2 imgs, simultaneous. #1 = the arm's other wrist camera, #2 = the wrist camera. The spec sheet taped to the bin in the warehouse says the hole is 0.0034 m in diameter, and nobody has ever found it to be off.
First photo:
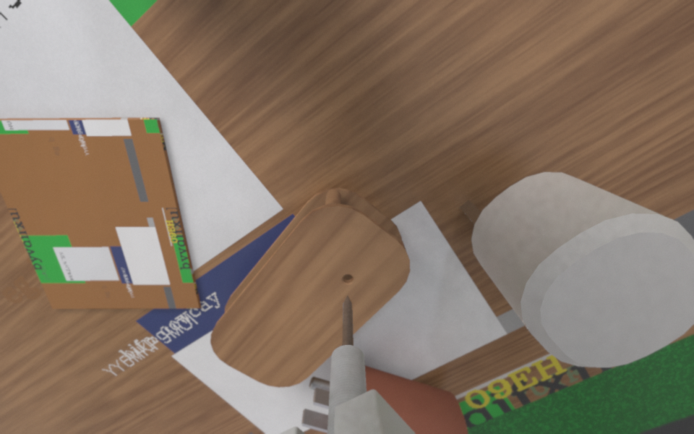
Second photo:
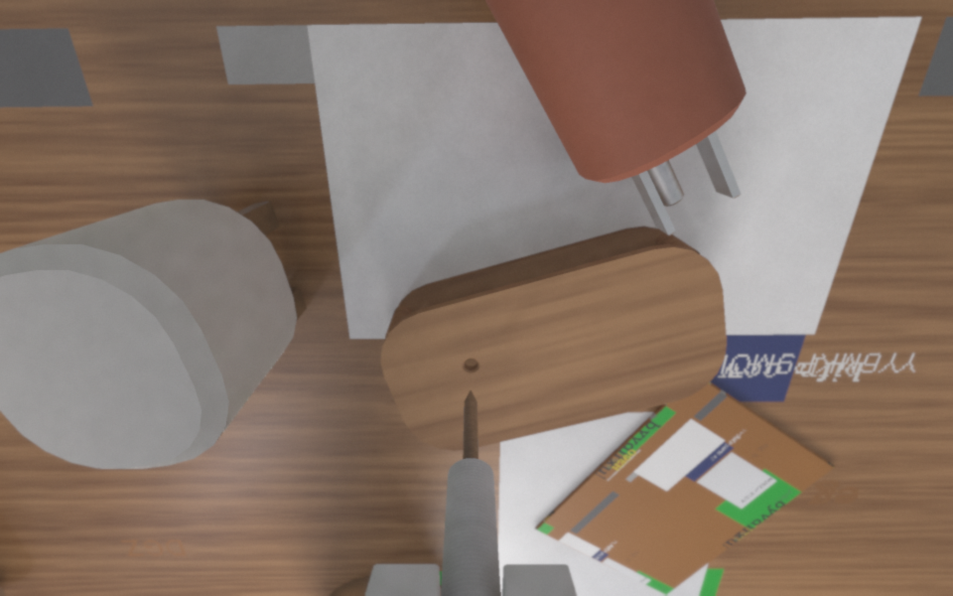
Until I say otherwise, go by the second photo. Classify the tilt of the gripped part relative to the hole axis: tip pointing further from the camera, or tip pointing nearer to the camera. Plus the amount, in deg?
1° nearer
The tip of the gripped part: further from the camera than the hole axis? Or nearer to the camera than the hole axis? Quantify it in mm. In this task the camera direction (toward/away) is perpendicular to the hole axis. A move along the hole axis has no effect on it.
1 mm further
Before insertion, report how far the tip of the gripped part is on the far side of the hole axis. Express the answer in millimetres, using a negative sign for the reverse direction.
1
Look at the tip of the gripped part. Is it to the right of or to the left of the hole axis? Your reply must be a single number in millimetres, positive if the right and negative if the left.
0
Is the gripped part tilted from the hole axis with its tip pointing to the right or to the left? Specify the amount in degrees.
0°
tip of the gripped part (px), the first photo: (347, 296)
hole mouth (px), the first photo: (348, 279)
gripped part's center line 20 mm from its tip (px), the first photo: (347, 345)
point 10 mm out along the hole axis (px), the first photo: (348, 298)
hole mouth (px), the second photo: (470, 365)
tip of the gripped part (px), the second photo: (470, 391)
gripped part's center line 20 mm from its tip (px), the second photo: (470, 458)
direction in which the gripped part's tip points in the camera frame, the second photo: [0.00, -0.42, 0.91]
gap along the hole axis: 10 mm
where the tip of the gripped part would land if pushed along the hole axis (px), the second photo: (470, 367)
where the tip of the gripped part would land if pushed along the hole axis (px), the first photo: (347, 278)
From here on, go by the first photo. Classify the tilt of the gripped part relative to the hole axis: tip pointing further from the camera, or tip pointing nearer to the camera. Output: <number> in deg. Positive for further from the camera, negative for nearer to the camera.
0
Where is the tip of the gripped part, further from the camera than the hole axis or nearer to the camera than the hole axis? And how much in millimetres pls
0 mm
